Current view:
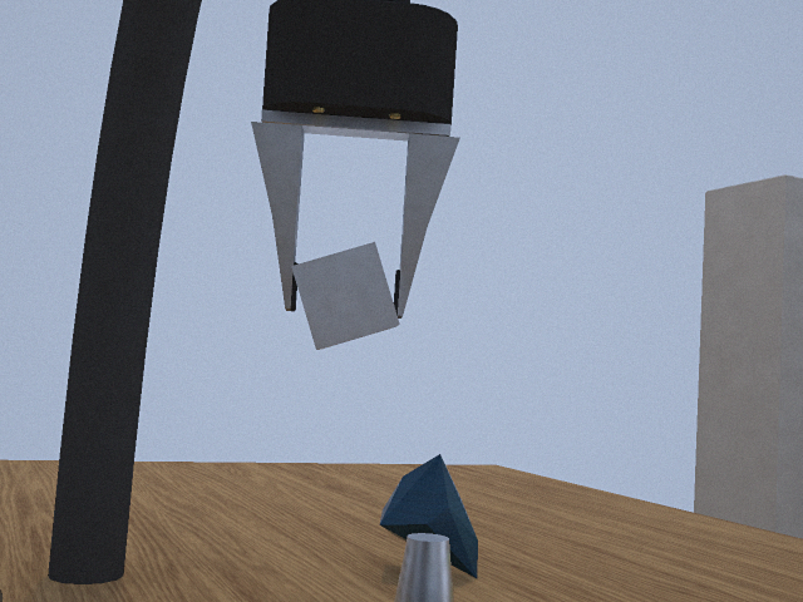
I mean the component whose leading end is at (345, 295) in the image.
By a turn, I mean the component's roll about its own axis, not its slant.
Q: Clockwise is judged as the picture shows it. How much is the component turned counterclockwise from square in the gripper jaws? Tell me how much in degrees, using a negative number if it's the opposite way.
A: 20

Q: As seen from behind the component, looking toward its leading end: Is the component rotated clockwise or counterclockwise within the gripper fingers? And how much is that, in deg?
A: 20 deg clockwise

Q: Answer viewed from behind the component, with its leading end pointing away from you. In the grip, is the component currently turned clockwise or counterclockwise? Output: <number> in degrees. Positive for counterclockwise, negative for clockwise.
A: -20

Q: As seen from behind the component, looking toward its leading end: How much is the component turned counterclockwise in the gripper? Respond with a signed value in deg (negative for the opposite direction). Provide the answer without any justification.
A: -20
